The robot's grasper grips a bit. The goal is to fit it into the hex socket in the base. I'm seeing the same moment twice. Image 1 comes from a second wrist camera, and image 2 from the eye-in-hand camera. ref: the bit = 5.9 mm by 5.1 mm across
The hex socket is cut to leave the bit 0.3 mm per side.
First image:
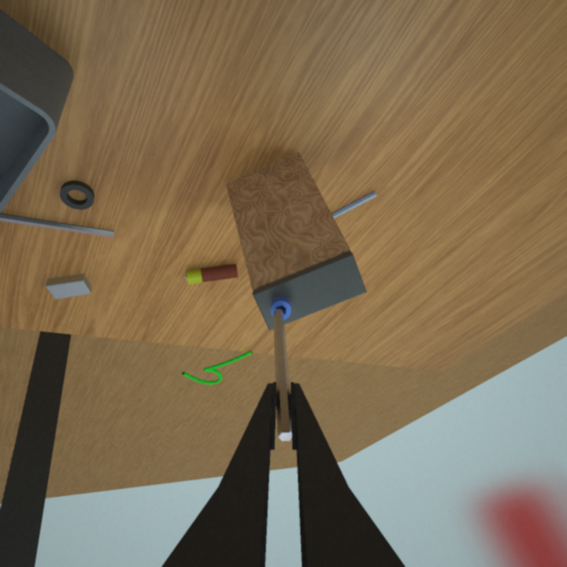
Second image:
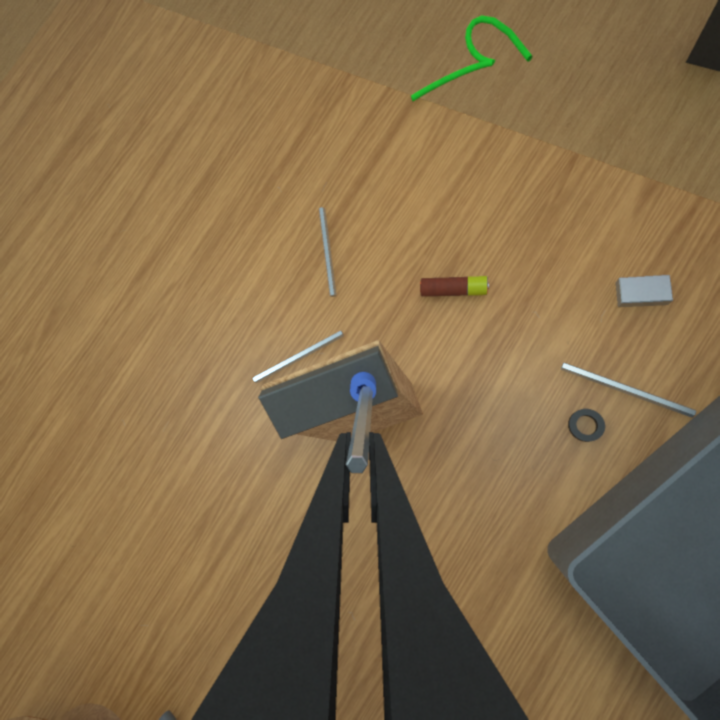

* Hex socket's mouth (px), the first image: (280, 310)
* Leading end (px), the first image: (278, 312)
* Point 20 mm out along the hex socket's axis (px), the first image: (281, 324)
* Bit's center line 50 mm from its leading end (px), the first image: (281, 372)
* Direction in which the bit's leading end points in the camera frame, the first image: [-0.05, -0.46, 0.89]
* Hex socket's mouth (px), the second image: (363, 390)
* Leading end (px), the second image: (366, 391)
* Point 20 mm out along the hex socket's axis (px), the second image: (362, 410)
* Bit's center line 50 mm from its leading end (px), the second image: (362, 426)
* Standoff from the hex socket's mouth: 2.0 mm
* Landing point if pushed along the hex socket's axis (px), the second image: (366, 389)
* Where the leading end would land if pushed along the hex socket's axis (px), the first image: (278, 311)
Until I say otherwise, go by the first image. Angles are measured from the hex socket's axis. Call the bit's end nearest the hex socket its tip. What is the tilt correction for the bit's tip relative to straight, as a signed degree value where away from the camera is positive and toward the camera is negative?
+11°
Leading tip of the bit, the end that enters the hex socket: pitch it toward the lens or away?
Away
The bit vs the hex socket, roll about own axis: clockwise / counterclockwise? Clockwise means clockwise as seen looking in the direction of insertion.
Clockwise
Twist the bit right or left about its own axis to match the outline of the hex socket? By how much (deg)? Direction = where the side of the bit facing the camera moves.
Left, 23°
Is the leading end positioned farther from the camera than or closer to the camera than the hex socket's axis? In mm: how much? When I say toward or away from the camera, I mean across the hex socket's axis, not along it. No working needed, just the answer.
Farther, 0.4 mm
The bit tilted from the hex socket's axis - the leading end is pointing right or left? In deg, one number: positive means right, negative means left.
-1
